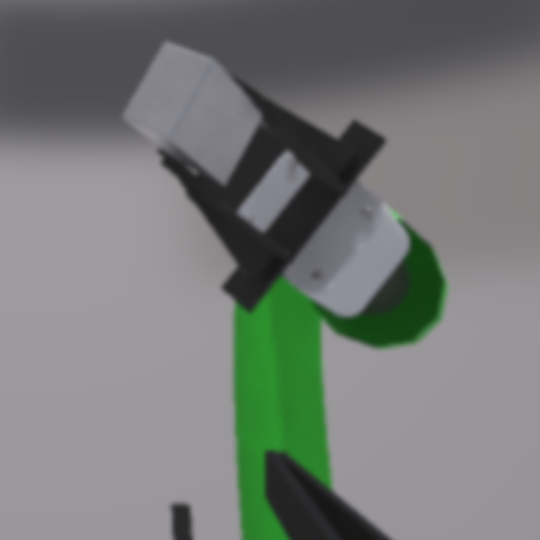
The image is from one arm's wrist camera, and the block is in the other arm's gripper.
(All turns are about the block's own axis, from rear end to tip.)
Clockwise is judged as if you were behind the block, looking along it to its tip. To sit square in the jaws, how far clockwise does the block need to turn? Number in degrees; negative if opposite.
-10.5
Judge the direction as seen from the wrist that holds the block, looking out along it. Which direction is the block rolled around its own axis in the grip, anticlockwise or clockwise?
clockwise
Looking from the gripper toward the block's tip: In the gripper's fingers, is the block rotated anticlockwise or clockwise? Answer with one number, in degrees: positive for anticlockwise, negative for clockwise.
-10.5
